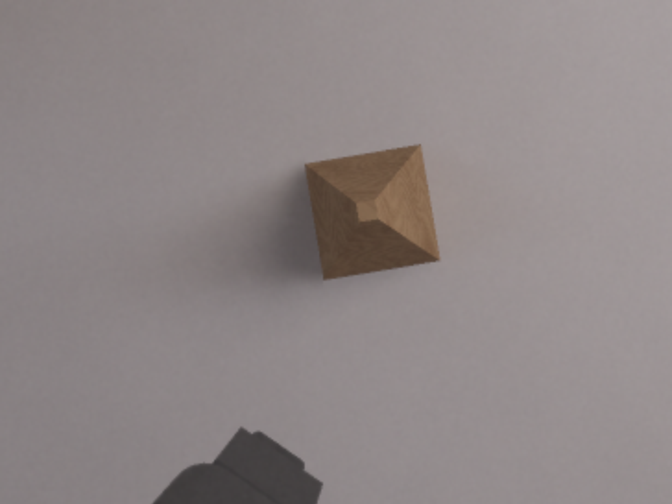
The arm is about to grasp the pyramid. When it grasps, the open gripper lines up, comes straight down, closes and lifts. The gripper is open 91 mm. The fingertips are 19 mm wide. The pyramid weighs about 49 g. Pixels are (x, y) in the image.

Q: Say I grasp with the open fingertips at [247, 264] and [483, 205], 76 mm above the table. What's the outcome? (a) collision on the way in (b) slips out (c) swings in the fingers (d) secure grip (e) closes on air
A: d
